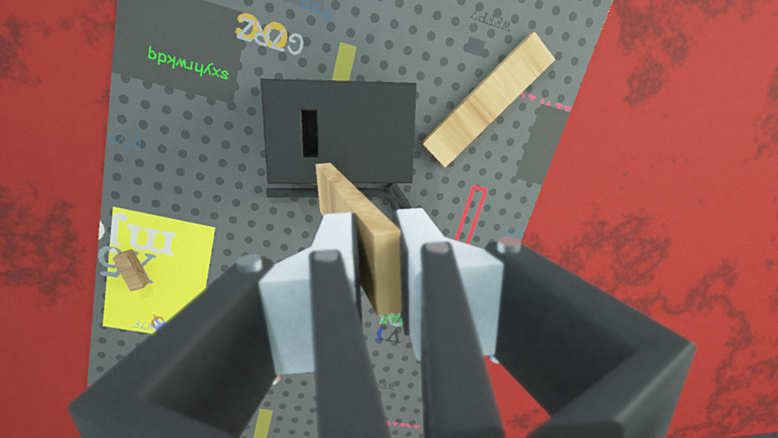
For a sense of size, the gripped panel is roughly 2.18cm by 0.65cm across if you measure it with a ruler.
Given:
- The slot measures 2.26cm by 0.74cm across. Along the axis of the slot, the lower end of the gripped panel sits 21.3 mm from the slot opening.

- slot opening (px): (309, 134)
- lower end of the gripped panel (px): (325, 187)
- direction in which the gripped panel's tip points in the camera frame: [-0.31, -0.29, 0.91]
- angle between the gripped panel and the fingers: 13°
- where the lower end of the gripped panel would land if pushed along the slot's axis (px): (326, 177)
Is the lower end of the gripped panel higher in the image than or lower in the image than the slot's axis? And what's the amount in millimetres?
22 mm lower
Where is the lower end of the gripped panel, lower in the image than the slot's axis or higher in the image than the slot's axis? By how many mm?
22 mm lower
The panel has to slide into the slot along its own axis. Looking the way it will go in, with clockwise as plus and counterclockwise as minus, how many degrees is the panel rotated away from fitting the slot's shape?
-4°
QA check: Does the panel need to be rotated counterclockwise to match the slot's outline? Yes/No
No
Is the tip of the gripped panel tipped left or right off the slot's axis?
left
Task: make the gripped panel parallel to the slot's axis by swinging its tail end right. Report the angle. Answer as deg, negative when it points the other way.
-11
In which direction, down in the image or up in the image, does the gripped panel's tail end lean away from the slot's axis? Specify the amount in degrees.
0°
